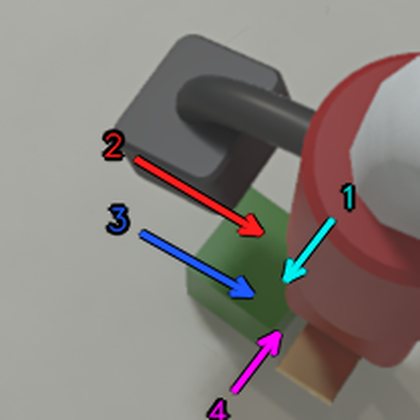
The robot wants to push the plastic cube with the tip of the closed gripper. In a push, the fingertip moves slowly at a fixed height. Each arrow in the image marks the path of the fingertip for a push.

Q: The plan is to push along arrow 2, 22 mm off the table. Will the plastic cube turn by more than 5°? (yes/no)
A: yes
